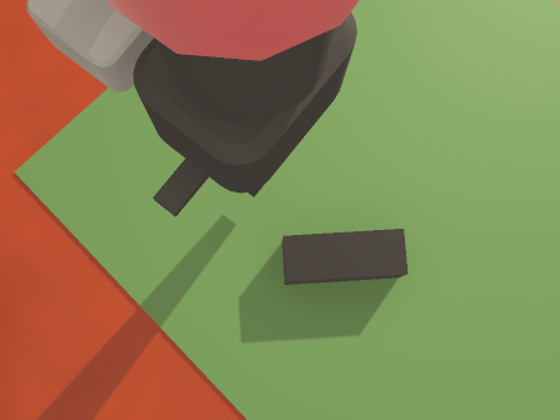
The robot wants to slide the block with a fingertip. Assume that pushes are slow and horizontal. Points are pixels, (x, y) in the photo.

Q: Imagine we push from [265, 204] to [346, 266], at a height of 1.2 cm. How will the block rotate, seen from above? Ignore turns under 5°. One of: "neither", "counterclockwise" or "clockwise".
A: counterclockwise
